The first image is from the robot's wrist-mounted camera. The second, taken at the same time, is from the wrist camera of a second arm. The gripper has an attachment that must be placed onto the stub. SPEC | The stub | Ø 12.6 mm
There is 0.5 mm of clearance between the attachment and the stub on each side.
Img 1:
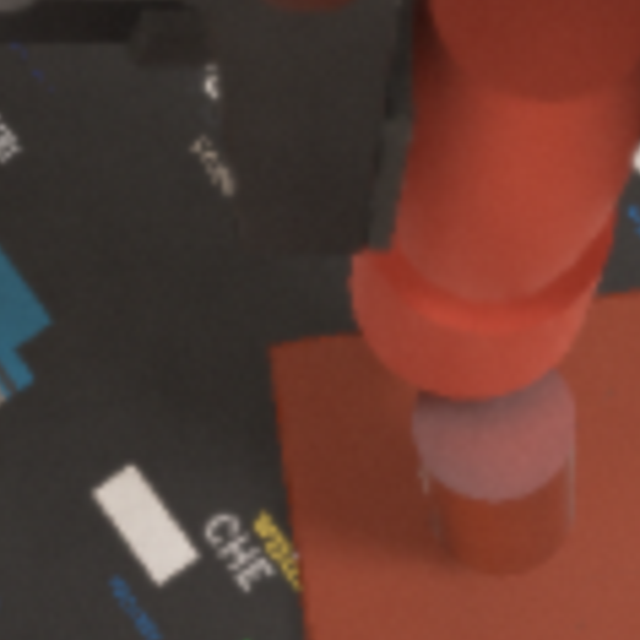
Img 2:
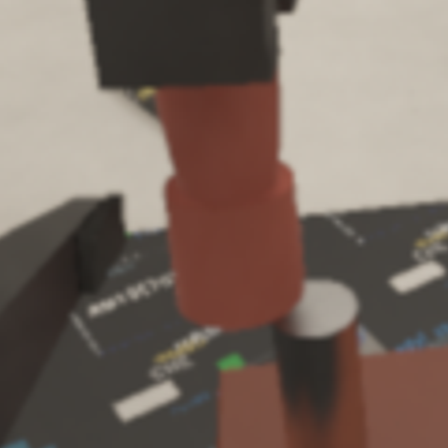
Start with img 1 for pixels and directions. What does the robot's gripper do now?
Tilt the attachment's tail end 6.3 degrees left, pivoting on its leading end. Move the attachment 1.0 mm right and 9.8 mm toward the camera. Then push it straight on.
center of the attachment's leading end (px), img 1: [468, 286]
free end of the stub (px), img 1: [494, 421]
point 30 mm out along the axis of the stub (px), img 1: [484, 308]
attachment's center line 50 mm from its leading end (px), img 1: [533, 39]
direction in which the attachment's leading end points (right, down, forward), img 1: [0.00, 0.31, 0.95]
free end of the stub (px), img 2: [313, 307]
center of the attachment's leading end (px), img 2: [241, 295]
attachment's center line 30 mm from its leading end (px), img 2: [219, 98]
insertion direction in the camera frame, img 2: [0.07, 0.89, 0.45]
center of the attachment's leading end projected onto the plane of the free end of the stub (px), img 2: [244, 316]
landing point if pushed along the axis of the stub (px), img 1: [469, 301]
